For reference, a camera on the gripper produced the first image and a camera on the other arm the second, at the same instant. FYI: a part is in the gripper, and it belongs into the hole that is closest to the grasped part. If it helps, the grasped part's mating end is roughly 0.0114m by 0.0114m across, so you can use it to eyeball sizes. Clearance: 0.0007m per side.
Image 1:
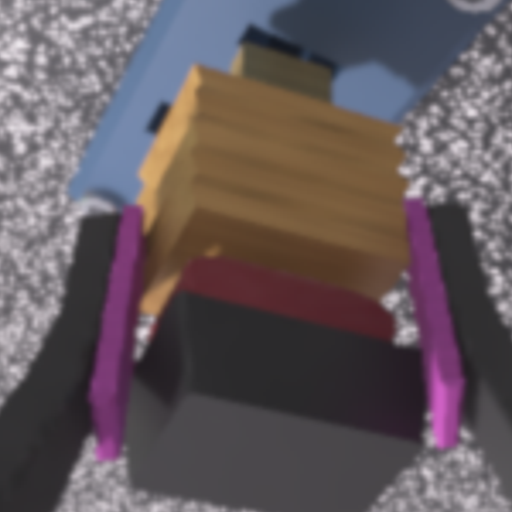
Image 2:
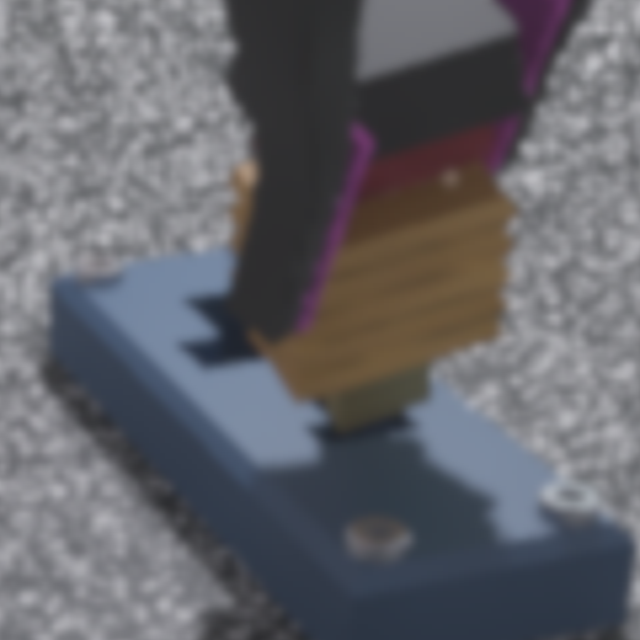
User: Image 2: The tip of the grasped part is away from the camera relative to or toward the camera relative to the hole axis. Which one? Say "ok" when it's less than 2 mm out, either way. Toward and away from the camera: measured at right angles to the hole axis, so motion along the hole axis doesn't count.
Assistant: ok
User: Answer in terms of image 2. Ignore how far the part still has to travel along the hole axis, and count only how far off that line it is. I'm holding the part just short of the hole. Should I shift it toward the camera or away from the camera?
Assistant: I should shift it away from the camera.
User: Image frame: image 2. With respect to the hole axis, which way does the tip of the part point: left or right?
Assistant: Right
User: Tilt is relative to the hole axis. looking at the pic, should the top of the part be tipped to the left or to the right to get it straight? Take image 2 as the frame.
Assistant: right
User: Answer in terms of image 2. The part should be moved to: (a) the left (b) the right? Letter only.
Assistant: a
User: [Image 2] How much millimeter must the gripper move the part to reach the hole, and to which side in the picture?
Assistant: 2 mm to the left
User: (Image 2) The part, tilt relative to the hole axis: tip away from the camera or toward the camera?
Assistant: Away
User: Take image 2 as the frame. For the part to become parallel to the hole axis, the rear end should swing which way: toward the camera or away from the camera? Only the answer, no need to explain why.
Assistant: Away
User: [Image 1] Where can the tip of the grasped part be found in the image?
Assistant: [269, 86]
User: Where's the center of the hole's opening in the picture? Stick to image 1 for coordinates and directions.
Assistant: [279, 71]
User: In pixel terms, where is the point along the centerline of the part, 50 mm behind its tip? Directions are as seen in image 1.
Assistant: [275, 451]
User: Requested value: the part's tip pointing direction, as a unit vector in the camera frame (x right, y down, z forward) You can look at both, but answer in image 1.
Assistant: [-0.06, -0.64, 0.77]
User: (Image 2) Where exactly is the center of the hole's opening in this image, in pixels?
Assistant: [347, 413]
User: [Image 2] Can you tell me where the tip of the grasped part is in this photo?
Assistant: [363, 387]
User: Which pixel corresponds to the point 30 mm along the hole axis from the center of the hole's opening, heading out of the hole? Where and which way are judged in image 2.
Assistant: [364, 170]
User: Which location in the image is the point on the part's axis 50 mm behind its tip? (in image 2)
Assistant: [375, 33]
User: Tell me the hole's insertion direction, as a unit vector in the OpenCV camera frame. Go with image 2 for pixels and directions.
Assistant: [0.04, 0.88, 0.48]
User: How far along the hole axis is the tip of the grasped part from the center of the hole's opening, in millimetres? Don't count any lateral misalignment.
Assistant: 4 mm
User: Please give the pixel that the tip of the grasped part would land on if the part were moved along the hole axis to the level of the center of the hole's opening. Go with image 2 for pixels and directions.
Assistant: [360, 418]
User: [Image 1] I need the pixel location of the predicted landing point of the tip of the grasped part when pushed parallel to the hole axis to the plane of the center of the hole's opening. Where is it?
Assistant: [277, 61]
